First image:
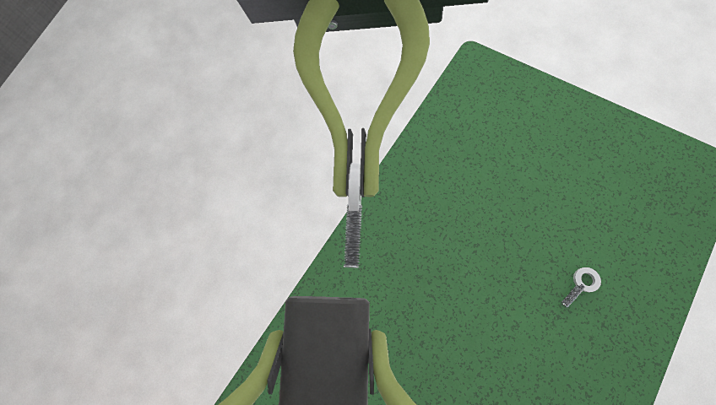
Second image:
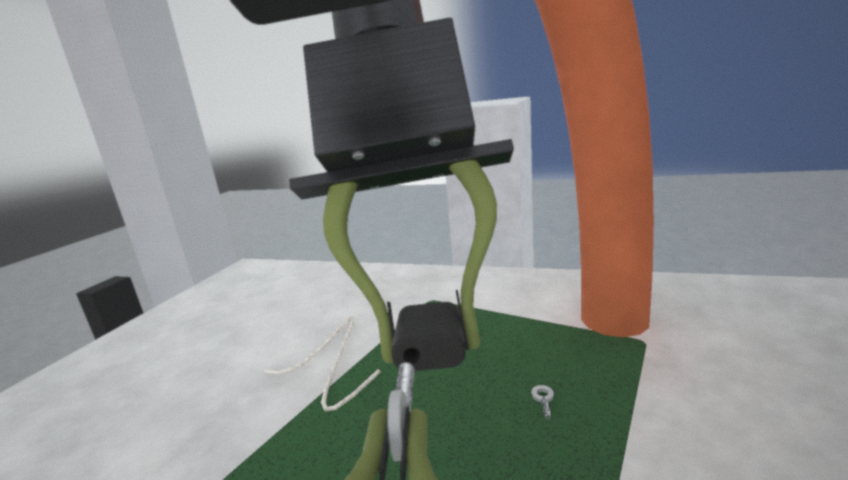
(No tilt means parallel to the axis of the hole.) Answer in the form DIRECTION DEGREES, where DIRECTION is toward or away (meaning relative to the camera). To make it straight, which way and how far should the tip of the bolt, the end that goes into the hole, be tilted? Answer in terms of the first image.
away 3

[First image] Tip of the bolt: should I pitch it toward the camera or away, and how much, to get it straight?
Away, 3°

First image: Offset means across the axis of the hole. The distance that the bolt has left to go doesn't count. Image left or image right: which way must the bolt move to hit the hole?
Image left

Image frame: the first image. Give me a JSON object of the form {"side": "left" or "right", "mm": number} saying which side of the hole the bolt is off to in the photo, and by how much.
{"side": "right", "mm": 1.3}
